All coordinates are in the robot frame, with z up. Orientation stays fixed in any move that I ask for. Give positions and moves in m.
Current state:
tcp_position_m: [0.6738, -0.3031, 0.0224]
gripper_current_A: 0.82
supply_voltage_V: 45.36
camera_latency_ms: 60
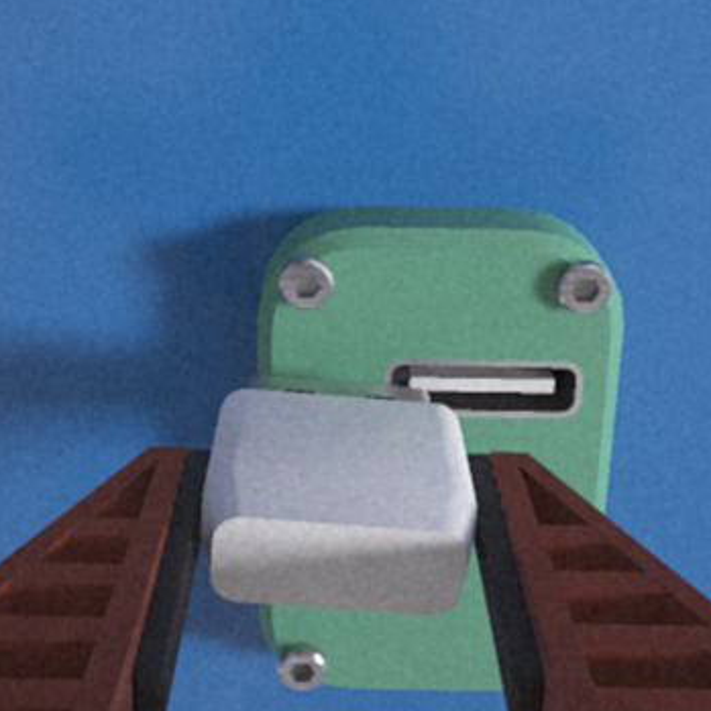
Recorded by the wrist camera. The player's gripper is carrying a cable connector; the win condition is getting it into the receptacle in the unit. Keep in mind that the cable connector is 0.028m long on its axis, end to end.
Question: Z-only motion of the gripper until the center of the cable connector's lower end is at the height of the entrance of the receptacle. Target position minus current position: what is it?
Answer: [0.0000, 0.0000, -0.0001]
